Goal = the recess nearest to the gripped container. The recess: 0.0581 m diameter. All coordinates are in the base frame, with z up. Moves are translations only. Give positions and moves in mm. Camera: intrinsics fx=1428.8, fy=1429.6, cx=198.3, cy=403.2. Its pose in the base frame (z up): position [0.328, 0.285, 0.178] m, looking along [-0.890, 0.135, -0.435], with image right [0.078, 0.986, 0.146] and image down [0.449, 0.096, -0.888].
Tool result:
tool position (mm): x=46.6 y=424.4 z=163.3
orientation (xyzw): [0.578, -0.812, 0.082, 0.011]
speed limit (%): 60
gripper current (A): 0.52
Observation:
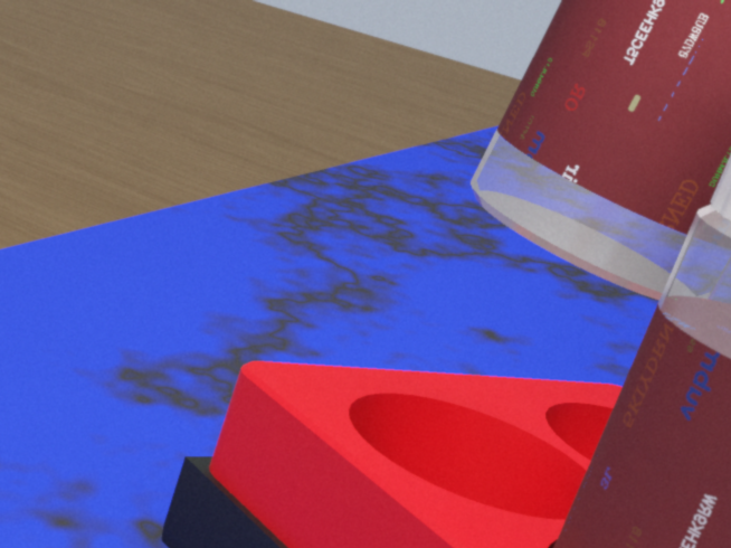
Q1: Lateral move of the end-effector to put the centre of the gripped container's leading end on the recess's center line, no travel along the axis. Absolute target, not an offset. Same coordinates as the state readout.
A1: x=55.7 y=414.6 z=165.4
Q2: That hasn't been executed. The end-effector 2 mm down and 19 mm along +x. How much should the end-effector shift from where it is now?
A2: x=19.0 y=0.0 z=-2.0
